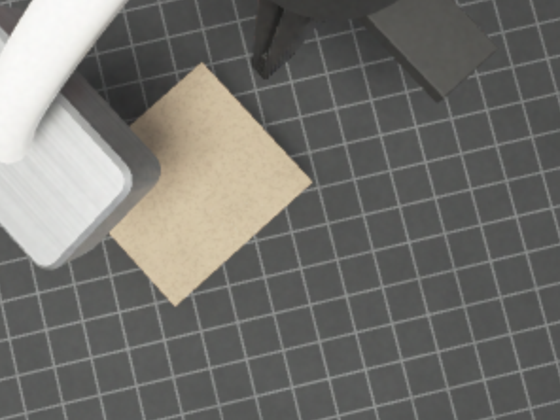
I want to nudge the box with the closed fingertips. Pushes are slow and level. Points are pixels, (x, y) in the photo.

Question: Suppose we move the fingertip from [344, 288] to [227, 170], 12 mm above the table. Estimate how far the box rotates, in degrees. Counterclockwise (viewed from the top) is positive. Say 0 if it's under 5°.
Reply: 17
